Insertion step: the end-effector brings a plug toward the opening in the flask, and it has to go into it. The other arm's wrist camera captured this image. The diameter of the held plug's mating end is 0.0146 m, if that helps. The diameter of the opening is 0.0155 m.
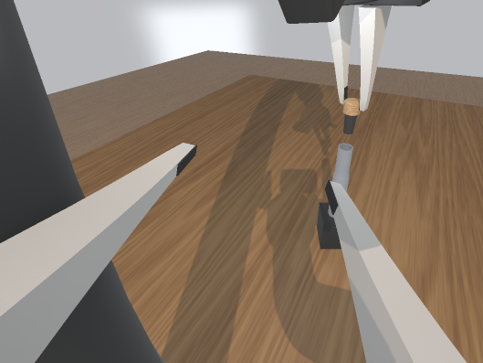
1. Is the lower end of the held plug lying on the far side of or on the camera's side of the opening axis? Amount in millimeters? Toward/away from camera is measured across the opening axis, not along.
Hard to tell from this view: probably between 6 mm to the camera's side and 5 mm to the far side. A closer look or another angle would help.
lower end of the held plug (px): (348, 132)
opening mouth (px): (345, 147)
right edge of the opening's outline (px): (351, 147)
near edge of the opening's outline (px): (345, 150)
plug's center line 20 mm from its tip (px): (350, 117)
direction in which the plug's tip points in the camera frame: [0.02, 0.84, 0.55]
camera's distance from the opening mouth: 32.4 cm
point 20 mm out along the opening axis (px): (347, 133)
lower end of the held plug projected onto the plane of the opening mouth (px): (345, 147)
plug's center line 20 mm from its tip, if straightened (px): (350, 117)
